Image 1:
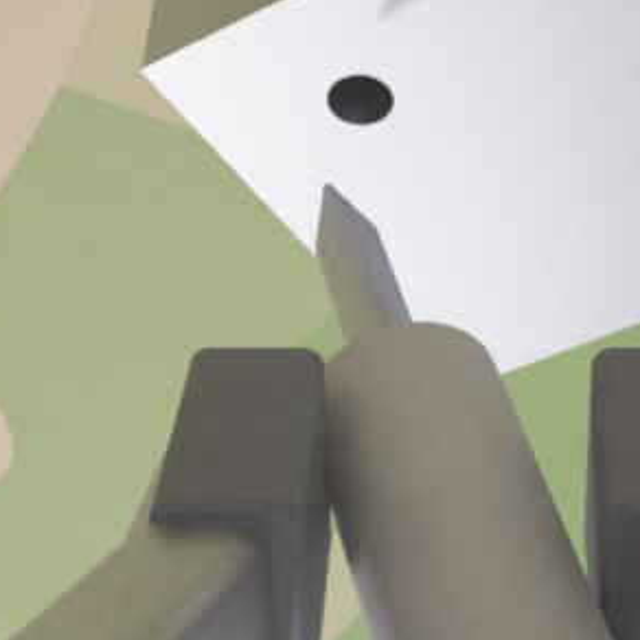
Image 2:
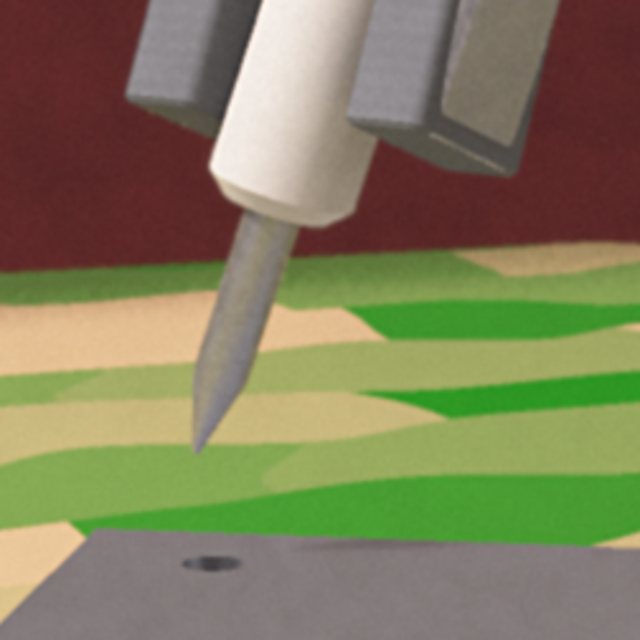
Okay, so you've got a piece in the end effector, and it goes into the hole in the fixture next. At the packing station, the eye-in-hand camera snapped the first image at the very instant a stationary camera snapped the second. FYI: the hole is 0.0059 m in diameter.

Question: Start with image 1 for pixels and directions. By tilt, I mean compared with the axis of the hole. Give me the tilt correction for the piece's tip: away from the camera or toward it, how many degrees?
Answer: Toward the camera, 11°

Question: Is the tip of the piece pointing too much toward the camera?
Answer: No

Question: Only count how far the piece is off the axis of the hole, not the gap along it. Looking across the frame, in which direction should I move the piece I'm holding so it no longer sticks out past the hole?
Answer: To the right.

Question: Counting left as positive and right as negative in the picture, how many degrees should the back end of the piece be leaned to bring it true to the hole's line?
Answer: 14°

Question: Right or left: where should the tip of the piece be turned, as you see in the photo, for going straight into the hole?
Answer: right
